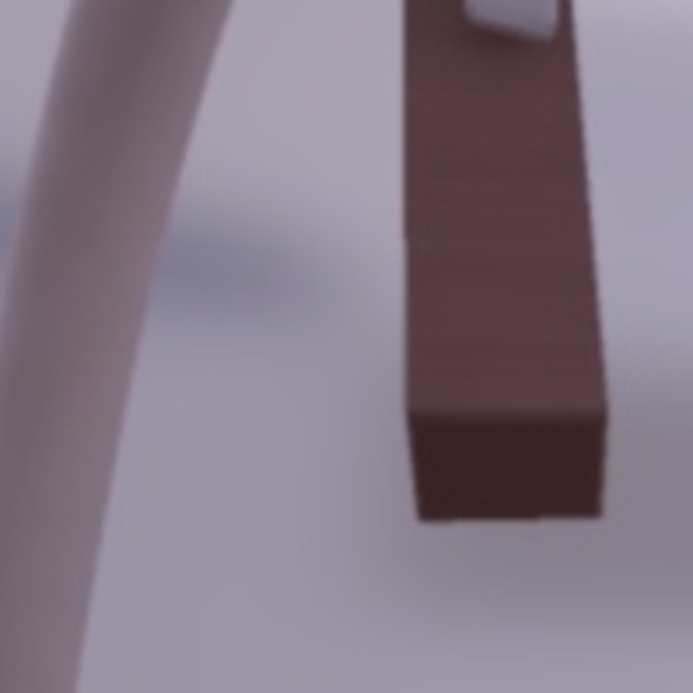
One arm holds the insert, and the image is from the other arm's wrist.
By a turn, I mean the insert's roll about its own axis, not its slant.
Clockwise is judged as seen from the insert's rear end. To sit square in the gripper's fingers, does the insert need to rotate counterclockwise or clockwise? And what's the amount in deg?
counterclockwise, 11 degrees
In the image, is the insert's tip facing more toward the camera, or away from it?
toward
